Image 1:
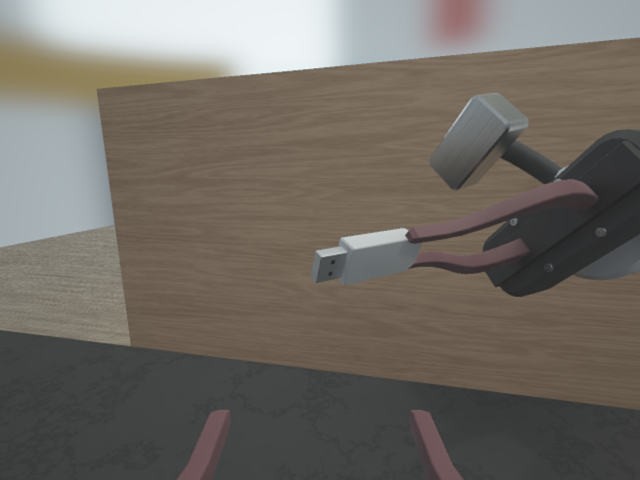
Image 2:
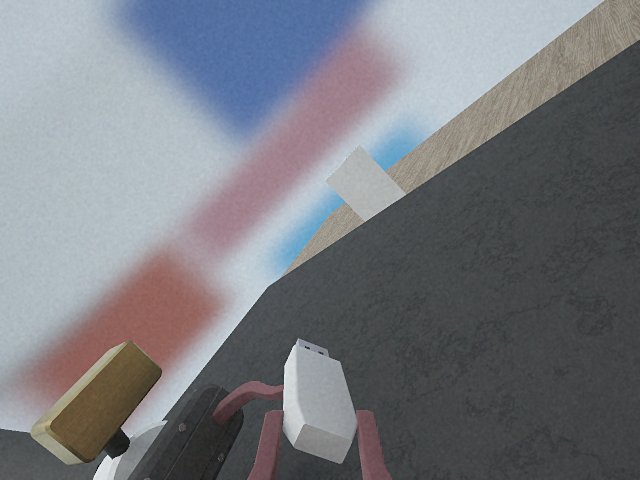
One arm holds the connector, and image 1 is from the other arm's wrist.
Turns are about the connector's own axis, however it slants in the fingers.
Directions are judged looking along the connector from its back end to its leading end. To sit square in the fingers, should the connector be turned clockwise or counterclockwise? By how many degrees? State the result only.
24° counterclockwise
